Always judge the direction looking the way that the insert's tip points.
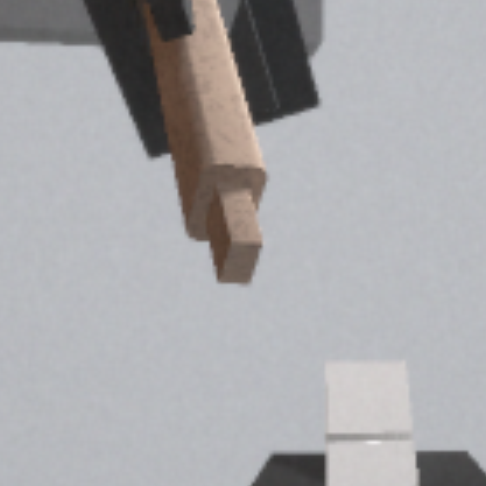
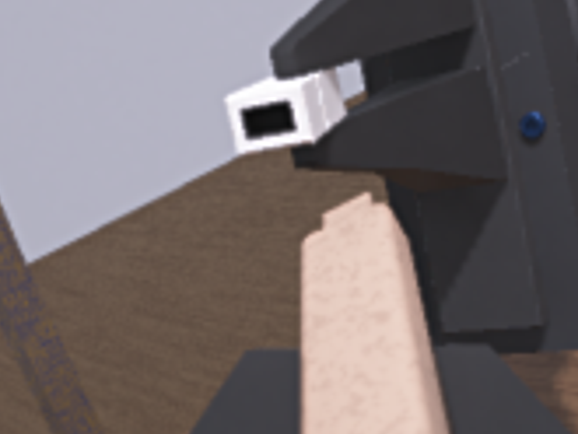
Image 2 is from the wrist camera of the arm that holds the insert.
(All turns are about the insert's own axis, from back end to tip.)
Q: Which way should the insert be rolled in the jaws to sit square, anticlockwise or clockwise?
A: clockwise

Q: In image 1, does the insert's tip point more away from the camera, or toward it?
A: toward
